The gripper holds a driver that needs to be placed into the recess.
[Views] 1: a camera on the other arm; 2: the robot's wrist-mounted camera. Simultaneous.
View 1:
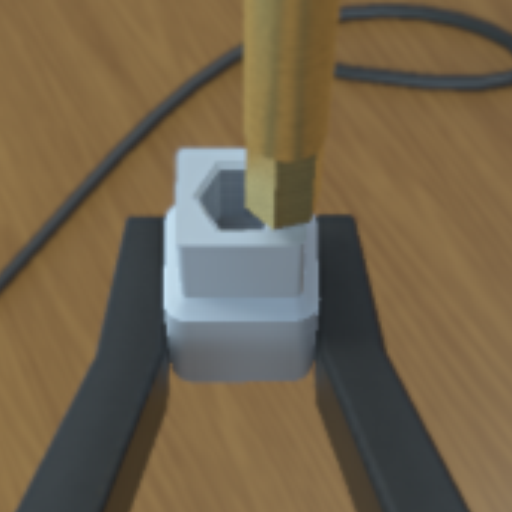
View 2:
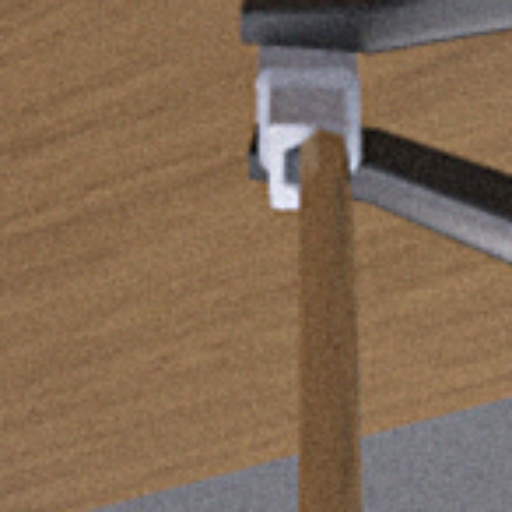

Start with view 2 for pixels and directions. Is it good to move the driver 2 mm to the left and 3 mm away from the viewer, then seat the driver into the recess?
No. Roll the driver 14° clockwise, as seen from its rear end. Then make that move, and push it straight in.
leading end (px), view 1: (283, 201)
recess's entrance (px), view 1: (240, 195)
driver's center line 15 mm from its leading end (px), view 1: (288, 85)
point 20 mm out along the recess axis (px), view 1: (239, 37)
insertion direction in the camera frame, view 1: [-0.03, 0.49, 0.87]
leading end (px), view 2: (324, 150)
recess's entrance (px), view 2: (309, 167)
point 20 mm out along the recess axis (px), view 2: (309, 263)
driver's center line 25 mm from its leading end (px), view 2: (326, 274)
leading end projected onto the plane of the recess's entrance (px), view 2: (324, 140)
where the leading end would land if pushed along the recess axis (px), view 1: (282, 215)
